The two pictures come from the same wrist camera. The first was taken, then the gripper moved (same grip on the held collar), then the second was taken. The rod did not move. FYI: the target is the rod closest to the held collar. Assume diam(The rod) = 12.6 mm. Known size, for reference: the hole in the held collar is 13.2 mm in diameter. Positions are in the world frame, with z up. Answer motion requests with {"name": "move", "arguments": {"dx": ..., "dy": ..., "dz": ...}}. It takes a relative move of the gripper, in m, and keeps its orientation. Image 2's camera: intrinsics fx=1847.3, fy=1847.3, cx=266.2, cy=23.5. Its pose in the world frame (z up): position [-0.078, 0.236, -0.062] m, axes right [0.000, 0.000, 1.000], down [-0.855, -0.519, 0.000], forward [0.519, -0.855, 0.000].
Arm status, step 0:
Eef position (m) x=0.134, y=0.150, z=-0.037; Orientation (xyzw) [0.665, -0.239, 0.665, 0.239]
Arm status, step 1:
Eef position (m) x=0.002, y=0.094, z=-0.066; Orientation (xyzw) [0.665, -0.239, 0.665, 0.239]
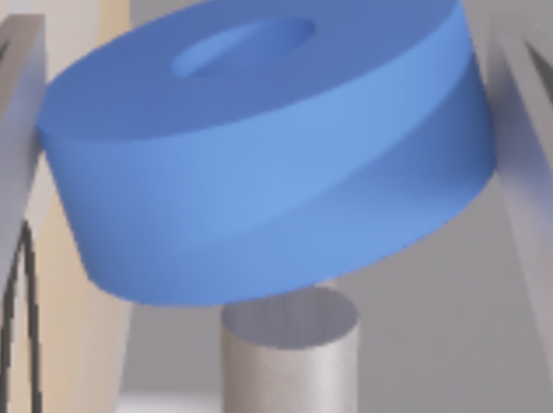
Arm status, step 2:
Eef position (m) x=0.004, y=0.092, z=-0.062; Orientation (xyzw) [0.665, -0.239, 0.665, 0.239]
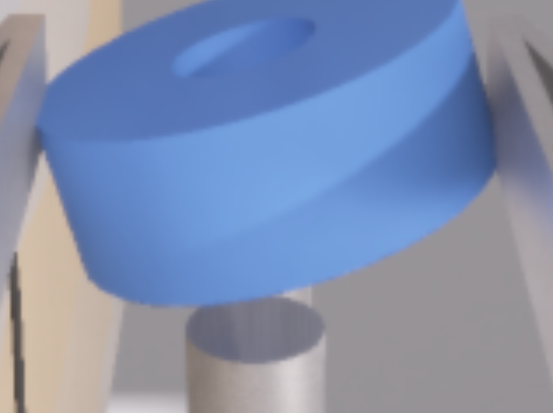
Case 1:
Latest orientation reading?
[0.665, -0.239, 0.665, 0.239]
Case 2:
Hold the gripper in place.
{"name": "move", "arguments": {"dx": 0.000, "dy": 0.000, "dz": 0.000}}
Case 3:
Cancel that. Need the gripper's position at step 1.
x=0.002, y=0.094, z=-0.066
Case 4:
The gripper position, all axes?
x=0.004, y=0.092, z=-0.062
